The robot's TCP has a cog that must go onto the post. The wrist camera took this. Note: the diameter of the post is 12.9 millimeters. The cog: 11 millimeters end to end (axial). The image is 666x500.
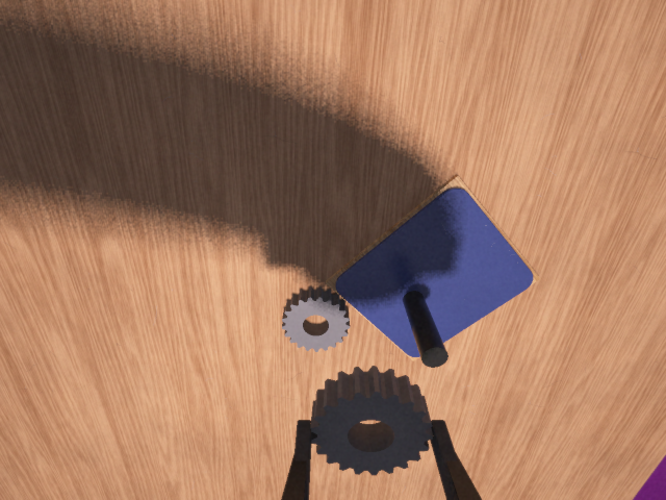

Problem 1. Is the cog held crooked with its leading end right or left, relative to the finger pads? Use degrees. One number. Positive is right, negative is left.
2.2
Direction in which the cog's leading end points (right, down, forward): [0.04, -0.42, 0.91]
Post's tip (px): [434, 357]
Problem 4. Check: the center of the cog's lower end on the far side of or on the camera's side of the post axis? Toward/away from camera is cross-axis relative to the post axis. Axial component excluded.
Camera's side
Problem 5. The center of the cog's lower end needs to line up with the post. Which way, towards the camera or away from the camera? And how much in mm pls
21 mm away
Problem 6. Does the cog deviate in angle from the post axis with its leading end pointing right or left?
Right
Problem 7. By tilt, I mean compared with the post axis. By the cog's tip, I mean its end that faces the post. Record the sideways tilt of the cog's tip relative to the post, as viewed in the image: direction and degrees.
Right, 1.7°
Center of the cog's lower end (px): [368, 408]
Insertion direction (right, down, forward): [0.00, -0.45, 0.89]
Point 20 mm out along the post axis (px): [447, 391]
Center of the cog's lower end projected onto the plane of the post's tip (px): [360, 338]
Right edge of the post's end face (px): [448, 354]
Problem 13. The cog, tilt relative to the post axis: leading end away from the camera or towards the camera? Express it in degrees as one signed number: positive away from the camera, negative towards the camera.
2.1
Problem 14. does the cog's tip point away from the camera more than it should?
yes
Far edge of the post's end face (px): [436, 367]
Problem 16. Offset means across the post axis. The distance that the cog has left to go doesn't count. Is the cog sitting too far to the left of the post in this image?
Yes
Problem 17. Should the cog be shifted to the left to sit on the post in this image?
No
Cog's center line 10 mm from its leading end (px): [370, 433]
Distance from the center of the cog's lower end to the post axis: 38 mm
